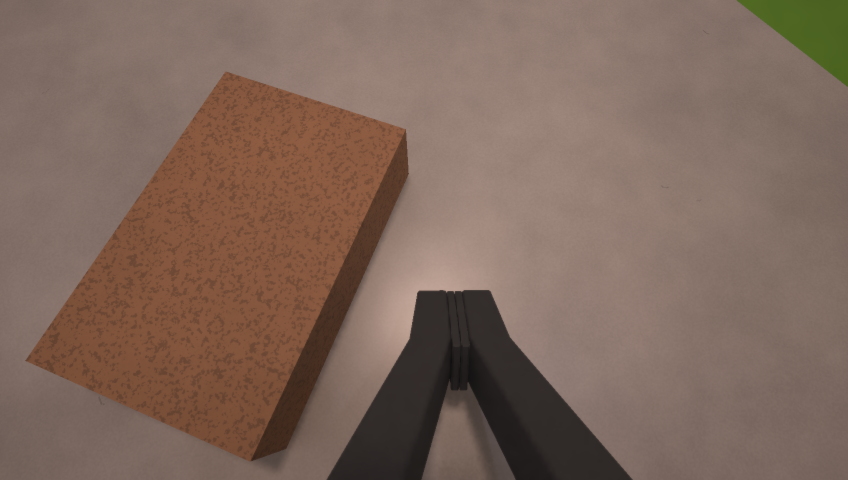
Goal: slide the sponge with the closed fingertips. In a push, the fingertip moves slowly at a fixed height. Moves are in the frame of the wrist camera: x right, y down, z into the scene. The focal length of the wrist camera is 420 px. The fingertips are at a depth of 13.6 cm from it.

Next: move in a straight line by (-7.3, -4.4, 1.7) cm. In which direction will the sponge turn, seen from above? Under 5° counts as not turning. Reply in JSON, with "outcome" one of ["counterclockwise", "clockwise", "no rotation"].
{"outcome": "counterclockwise"}
